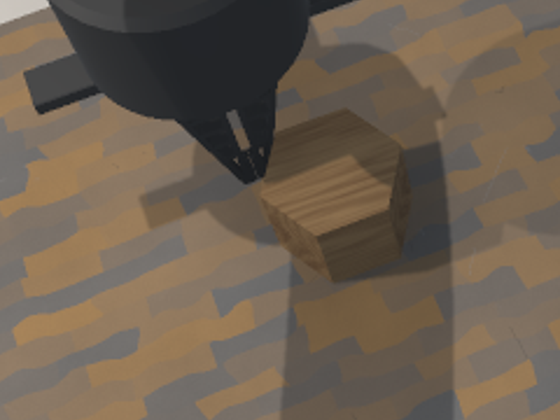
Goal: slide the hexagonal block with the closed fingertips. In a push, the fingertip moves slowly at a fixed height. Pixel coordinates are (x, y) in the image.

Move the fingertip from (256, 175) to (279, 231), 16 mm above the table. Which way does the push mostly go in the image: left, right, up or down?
down

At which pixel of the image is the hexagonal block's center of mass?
(339, 196)

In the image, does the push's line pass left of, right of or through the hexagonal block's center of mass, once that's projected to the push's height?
Left of it

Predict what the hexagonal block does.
It slides, and turns counterclockwise by about 20° (seen from above).
